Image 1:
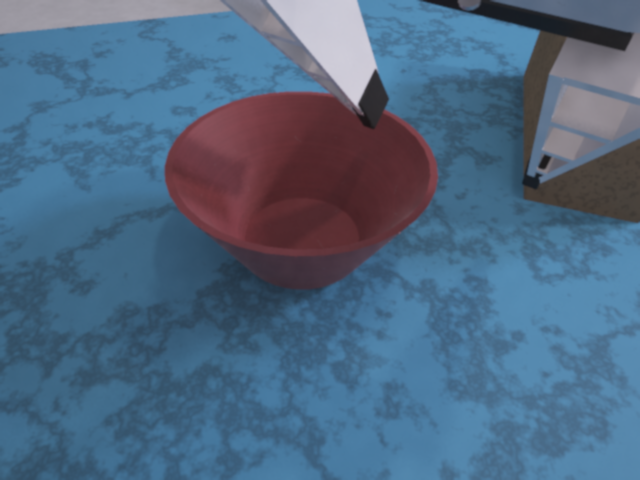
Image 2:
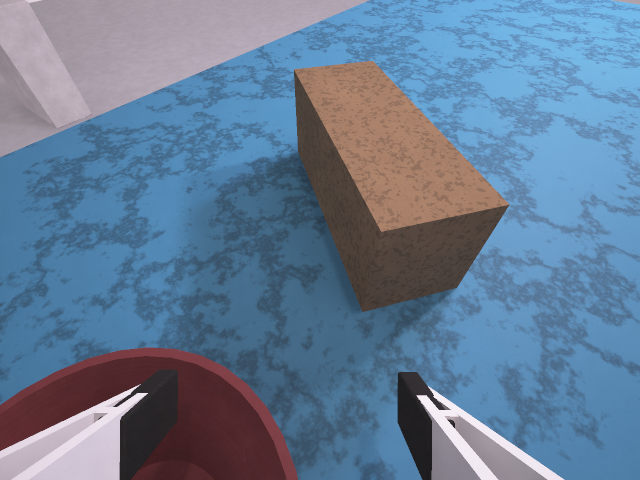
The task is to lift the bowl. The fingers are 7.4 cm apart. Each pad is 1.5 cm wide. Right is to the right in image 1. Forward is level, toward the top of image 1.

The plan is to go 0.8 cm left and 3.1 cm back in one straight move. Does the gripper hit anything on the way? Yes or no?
No
